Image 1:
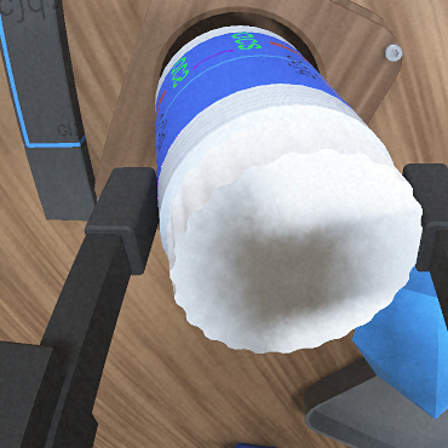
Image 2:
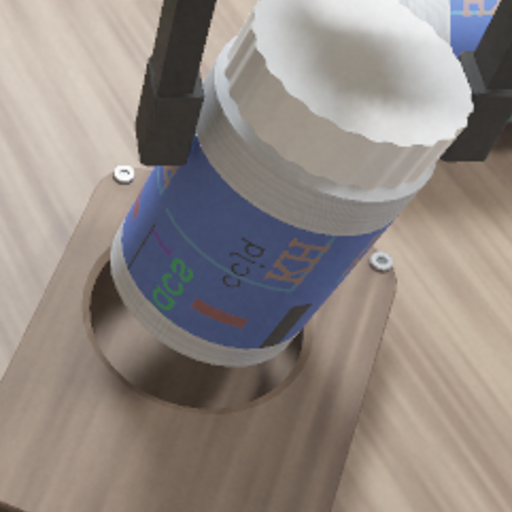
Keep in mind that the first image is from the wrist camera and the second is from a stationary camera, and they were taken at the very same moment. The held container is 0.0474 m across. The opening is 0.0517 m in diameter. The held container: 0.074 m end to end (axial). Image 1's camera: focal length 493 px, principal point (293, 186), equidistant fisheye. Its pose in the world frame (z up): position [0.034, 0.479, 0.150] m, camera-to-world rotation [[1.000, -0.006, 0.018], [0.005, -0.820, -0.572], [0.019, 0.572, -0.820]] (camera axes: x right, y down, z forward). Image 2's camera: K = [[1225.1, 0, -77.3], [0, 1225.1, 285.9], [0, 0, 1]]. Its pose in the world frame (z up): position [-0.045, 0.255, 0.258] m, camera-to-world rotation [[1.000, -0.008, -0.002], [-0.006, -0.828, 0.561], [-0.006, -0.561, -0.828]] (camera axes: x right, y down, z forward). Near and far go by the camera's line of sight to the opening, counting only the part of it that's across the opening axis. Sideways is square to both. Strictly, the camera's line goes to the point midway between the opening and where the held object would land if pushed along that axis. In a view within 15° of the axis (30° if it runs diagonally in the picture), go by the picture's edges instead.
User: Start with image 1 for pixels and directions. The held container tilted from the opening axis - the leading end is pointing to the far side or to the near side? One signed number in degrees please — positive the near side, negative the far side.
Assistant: -5
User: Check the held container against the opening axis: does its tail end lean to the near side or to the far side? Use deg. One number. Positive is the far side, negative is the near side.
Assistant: -5
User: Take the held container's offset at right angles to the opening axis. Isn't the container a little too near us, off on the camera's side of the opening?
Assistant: Yes
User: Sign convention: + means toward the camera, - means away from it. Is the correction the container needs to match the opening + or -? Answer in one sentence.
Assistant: The correction is -.
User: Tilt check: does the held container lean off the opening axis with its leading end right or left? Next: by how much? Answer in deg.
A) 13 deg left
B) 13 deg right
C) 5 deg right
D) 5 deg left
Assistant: A
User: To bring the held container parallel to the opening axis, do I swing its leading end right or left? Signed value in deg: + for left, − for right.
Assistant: -13
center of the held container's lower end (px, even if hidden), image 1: (235, 102)
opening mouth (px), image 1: (239, 92)
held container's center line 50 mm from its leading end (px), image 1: (272, 192)
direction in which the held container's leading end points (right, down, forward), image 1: [-0.25, -0.52, 0.82]
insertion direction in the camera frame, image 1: [-0.02, -0.57, 0.82]
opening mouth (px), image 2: (196, 312)
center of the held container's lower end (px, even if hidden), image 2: (202, 285)
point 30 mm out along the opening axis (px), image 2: (221, 239)
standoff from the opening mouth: 9.8 mm
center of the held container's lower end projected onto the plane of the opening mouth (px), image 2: (195, 308)
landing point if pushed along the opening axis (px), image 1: (238, 89)
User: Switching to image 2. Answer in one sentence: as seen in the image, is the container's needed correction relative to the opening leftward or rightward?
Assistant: Its needed correction is rightward.
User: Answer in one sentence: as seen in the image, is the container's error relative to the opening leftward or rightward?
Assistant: Its error is leftward.
